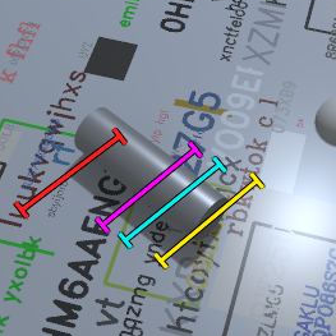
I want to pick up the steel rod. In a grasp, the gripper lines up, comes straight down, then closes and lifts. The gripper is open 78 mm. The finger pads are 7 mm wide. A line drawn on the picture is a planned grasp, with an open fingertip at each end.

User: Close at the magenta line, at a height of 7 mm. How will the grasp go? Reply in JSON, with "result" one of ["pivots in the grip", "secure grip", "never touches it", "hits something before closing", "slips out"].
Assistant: {"result": "secure grip"}
